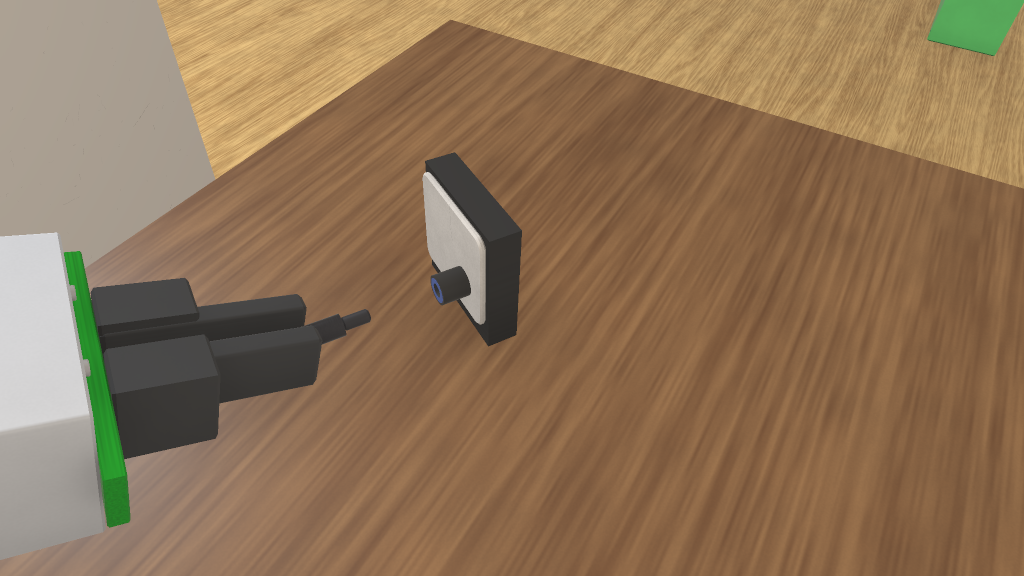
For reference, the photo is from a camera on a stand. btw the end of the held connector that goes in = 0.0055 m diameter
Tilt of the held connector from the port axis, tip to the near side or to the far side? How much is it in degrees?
0.2° to the far side
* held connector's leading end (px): (369, 314)
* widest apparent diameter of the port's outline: 15 px
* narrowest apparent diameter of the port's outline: 4 px
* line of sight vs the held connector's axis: 79.9°
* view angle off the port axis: 74.4°
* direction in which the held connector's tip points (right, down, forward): [0.87, -0.33, 0.36]
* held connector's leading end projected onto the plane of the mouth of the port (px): (437, 290)
